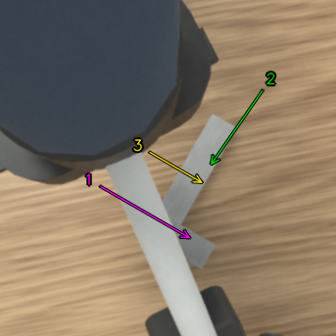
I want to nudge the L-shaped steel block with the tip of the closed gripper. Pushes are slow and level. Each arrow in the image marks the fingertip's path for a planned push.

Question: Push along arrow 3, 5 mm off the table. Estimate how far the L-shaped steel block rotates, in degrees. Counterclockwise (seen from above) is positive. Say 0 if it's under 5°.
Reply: -27
